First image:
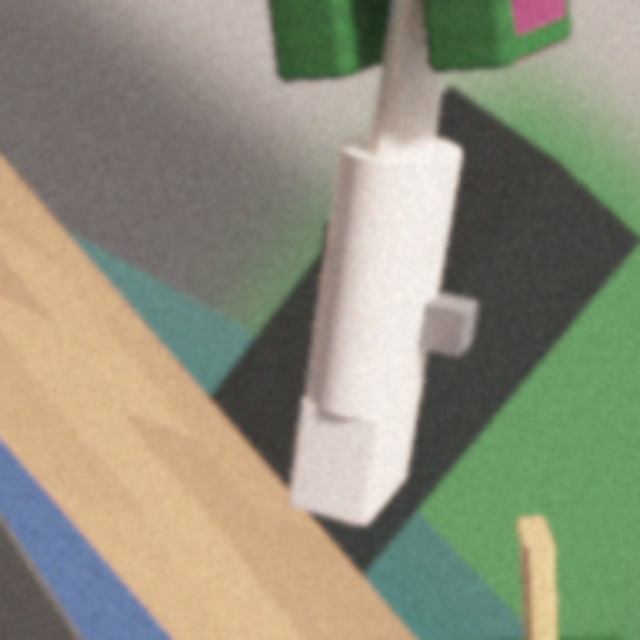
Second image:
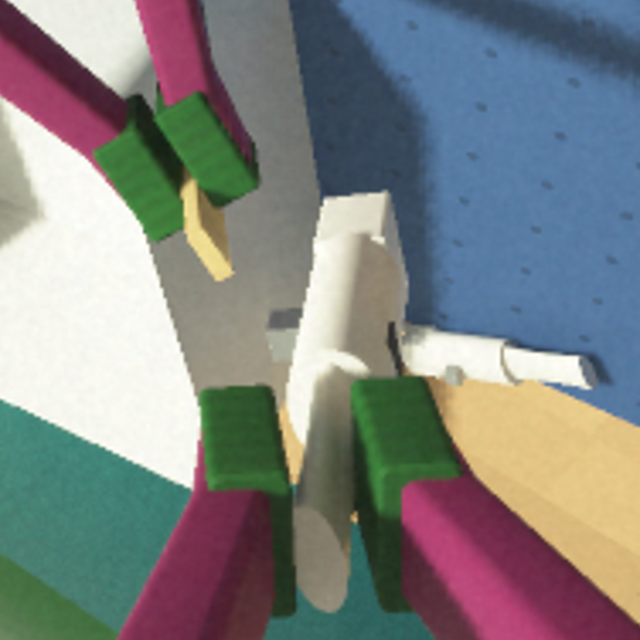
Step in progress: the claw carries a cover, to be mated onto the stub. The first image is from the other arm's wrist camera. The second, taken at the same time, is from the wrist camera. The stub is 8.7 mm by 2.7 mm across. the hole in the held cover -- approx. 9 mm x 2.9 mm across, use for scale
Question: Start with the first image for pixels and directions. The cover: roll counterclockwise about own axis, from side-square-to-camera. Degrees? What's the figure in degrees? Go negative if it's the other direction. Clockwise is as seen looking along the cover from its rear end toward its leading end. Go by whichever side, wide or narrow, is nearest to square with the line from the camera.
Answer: -15
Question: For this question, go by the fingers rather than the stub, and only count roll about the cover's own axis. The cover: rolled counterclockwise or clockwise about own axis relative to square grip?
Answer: Counterclockwise
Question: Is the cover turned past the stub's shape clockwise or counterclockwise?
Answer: clockwise
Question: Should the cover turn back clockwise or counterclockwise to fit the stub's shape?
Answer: counterclockwise
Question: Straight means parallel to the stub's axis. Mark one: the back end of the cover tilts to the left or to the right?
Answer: right
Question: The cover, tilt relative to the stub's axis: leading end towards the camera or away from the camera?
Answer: Away
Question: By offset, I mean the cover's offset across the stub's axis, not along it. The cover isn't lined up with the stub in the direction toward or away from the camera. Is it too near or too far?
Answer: Too far
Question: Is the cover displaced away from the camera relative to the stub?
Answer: Yes
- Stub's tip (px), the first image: x=535, y=532
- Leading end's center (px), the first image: x=347, y=491
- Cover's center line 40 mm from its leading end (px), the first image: x=403, y=129
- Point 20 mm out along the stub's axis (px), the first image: x=528, y=346
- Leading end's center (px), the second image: x=366, y=241
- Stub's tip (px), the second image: x=209, y=255
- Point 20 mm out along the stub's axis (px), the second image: x=219, y=333
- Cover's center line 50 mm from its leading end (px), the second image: x=328, y=480
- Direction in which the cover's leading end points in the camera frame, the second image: [0.28, -0.47, 0.83]
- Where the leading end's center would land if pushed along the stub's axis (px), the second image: x=362, y=230
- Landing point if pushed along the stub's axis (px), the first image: x=349, y=517
